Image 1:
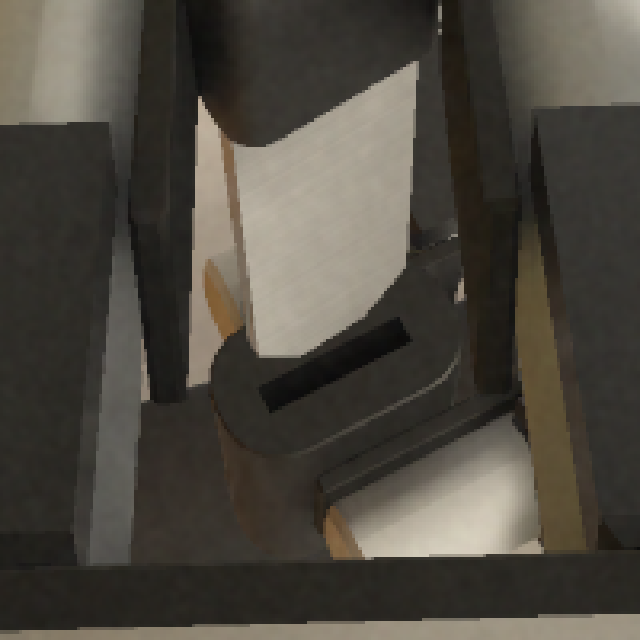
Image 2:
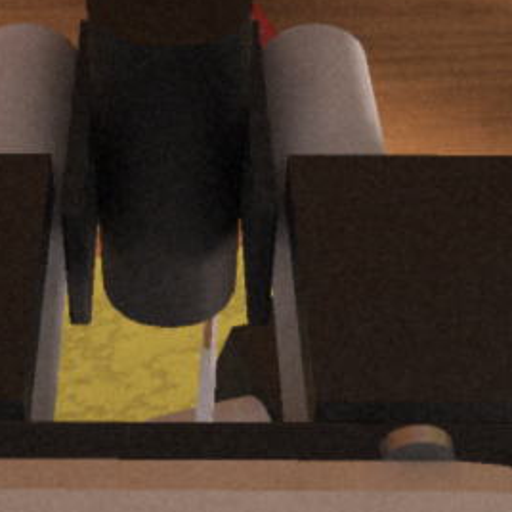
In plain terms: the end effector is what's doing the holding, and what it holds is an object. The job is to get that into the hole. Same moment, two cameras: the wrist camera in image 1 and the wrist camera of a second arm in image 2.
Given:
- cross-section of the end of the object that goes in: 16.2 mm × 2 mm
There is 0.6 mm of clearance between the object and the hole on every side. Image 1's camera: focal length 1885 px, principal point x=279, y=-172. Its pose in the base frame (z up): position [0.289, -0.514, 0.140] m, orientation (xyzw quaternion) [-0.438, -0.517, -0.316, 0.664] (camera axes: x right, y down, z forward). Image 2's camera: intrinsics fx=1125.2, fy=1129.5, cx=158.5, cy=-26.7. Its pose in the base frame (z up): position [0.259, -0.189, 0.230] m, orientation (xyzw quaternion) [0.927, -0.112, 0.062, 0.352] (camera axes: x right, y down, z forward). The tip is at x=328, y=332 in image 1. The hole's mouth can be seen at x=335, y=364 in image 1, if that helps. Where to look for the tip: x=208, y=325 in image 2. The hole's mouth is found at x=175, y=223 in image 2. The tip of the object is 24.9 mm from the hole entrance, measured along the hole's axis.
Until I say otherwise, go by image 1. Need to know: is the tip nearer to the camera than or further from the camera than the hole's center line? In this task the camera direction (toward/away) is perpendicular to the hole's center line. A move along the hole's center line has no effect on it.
Nearer
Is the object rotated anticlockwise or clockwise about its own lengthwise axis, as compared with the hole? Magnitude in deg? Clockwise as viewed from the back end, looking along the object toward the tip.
Anticlockwise, 5°
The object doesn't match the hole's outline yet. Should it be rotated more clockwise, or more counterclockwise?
It should be rotated more clockwise.
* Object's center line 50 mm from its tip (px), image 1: x=320, y=97
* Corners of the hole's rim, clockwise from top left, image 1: x=256, y=387, x=398, y=315, x=412, y=341, x=269, y=414
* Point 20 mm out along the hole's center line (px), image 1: x=333, y=297
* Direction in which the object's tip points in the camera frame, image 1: [0.03, 0.57, 0.82]
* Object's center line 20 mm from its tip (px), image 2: x=205, y=405
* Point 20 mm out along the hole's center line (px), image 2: x=174, y=321
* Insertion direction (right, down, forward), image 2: [0.00, -0.79, -0.62]
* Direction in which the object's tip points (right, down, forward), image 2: [0.00, -0.79, -0.62]
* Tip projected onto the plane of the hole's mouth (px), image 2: x=213, y=205
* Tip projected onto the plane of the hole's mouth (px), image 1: x=331, y=414
